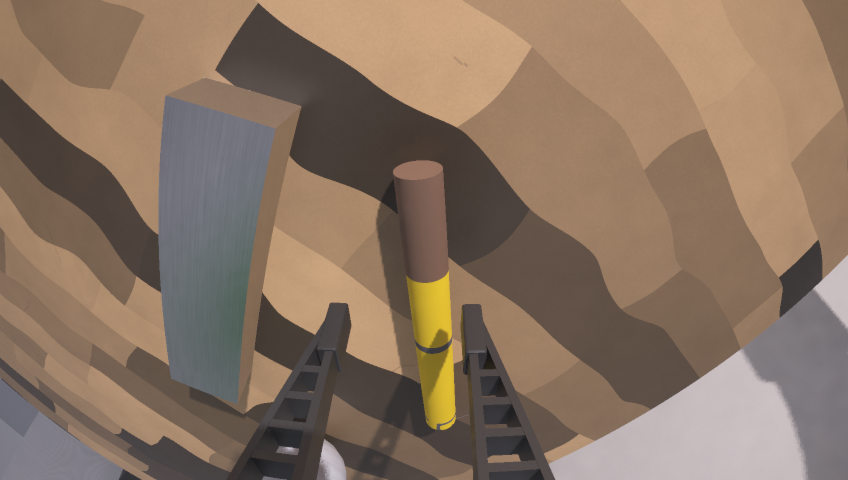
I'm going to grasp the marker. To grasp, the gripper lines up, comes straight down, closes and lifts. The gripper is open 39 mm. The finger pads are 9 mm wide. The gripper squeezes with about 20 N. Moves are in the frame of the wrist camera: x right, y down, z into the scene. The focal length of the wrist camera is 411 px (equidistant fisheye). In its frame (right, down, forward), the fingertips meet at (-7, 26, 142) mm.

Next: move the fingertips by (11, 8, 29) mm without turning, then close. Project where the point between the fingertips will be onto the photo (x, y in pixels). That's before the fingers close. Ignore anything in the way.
(433, 321)

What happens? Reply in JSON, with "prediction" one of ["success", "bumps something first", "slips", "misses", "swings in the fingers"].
{"prediction": "success"}
